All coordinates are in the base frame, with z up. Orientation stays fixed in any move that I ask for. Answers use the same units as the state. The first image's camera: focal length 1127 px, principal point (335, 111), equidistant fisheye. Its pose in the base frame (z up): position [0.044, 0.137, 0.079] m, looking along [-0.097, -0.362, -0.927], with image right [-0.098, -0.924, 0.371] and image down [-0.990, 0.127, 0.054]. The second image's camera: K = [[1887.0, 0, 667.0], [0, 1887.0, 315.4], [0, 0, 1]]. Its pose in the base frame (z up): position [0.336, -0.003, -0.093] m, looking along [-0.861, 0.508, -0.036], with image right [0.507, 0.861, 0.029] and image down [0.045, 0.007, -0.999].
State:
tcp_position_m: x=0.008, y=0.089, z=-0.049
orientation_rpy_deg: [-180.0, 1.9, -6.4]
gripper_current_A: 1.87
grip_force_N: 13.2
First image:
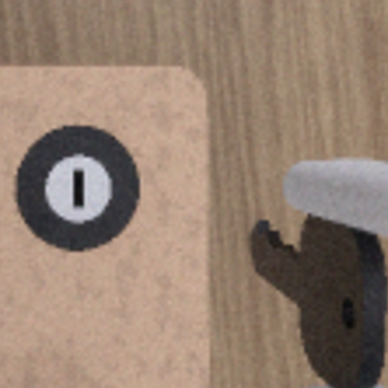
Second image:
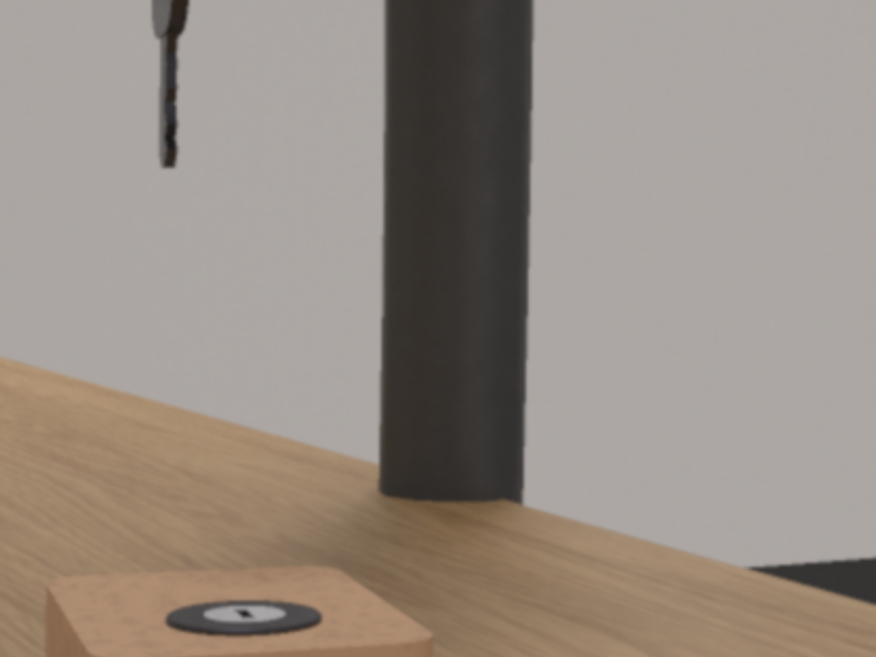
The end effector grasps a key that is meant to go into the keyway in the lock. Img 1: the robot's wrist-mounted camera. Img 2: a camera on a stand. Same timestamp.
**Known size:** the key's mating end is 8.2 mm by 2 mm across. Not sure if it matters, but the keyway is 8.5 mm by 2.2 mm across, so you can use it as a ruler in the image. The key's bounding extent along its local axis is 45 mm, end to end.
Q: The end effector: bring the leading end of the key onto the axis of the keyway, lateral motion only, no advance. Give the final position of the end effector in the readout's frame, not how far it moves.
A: x=0.009, y=0.104, z=-0.049
